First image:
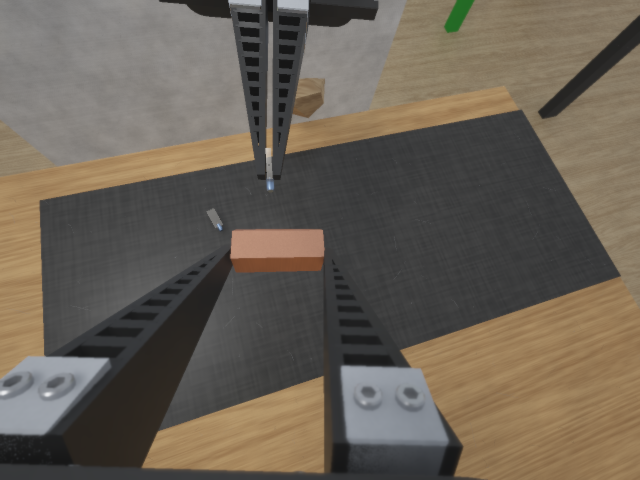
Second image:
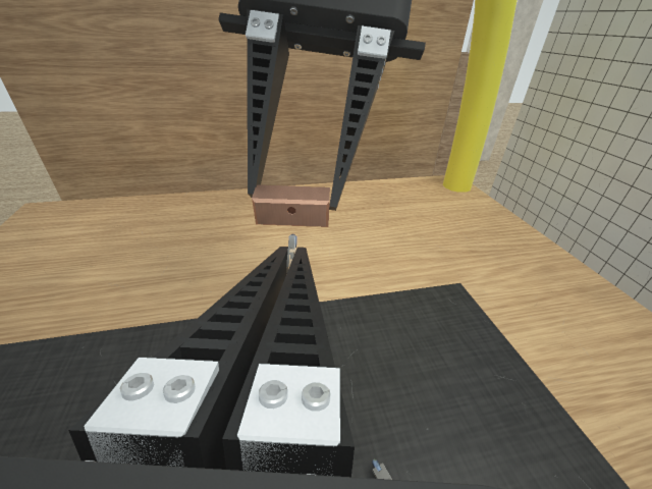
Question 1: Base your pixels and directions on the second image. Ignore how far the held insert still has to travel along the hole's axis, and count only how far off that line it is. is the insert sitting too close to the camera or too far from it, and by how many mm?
too close to the camera, 2.5 mm
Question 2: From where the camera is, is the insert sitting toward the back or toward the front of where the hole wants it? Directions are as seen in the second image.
front
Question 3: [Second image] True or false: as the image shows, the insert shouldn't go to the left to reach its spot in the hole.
False
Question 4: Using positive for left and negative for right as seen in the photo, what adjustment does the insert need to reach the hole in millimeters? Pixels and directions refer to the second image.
+3.1 mm
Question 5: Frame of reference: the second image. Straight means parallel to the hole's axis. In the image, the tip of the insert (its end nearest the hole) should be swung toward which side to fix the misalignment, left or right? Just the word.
right
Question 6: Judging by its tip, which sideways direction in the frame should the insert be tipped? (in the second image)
Right
